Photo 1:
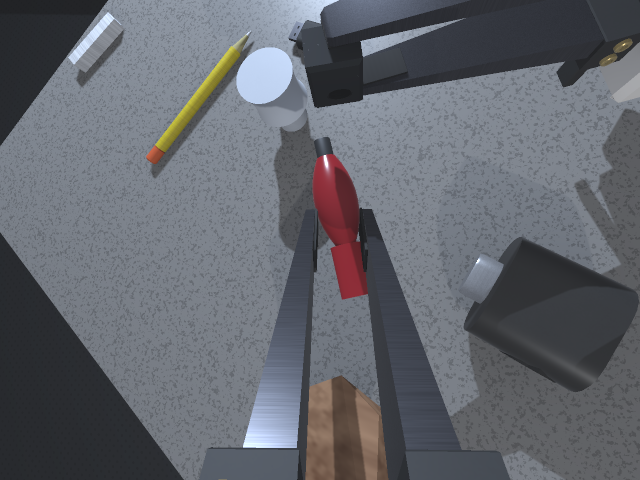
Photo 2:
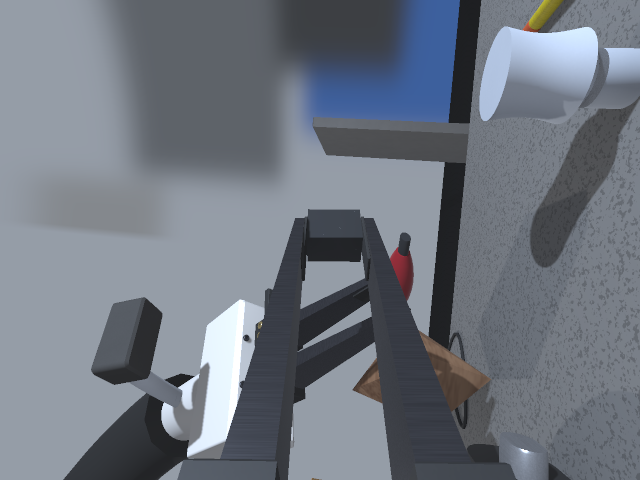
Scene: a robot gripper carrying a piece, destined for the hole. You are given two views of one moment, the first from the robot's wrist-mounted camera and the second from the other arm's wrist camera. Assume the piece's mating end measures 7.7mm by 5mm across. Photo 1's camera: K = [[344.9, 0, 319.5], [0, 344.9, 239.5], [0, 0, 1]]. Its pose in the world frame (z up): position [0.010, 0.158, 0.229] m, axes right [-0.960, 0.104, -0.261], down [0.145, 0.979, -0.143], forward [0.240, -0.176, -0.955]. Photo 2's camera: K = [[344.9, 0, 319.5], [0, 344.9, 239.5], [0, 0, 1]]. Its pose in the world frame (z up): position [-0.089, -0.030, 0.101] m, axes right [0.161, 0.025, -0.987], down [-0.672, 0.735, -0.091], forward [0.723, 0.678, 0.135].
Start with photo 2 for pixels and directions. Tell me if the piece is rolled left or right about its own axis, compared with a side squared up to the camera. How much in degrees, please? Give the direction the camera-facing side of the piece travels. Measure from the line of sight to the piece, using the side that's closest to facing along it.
19.8° right
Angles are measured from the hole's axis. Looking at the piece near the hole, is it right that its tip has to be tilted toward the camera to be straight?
Yes
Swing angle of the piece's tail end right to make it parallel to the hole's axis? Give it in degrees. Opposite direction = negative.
-1.2
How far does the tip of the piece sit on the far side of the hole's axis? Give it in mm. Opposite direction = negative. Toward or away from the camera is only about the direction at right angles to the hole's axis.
16.3
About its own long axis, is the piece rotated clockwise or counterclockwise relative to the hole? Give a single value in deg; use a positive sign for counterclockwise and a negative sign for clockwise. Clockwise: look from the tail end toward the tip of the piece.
-4.0
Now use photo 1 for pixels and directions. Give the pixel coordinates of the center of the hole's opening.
(339, 94)
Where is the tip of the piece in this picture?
(321, 140)
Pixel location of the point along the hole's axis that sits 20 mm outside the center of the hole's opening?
(345, 144)
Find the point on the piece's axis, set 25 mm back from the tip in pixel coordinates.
(333, 190)
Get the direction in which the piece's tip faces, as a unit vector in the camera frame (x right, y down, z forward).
[-0.21, -0.96, 0.20]
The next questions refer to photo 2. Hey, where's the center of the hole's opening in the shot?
(342, 250)
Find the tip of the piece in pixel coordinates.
(405, 236)
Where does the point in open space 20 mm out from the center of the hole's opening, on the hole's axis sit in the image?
(341, 278)
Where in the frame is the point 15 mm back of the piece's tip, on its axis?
(401, 260)
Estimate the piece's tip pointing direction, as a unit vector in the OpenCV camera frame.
[-0.01, -0.80, -0.60]
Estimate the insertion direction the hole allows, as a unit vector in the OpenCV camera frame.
[-0.01, -0.73, -0.68]
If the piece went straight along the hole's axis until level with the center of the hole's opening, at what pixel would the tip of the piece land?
(405, 235)
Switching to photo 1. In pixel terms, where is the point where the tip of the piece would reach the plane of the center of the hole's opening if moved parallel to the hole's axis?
(321, 138)
